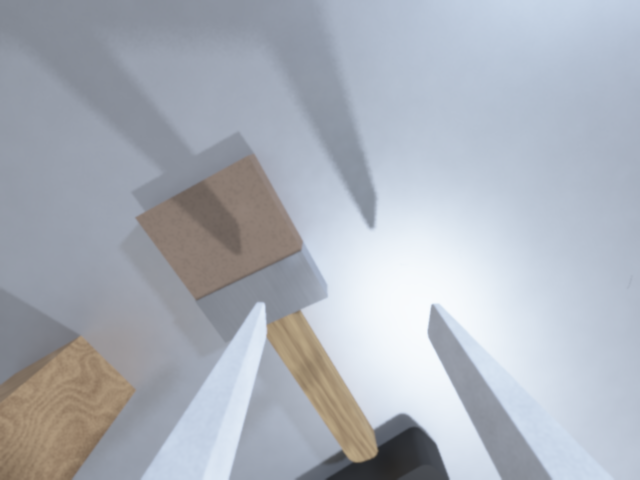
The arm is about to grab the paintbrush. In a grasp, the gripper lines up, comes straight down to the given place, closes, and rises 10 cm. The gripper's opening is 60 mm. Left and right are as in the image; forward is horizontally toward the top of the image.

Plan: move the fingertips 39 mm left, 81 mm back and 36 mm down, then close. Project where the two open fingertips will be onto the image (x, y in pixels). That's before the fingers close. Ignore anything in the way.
(217, 402) and (322, 402)

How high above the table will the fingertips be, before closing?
4 mm

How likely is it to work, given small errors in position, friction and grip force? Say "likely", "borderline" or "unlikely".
unlikely

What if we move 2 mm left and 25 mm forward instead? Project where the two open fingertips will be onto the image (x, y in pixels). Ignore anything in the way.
(255, 254) and (432, 255)

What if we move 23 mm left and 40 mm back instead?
(216, 400) and (362, 400)
